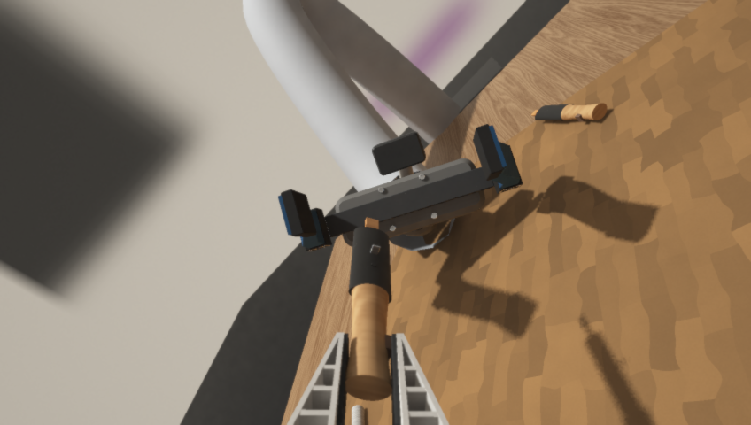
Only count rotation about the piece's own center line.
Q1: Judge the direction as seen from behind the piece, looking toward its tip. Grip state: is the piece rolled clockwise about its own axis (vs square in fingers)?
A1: Yes
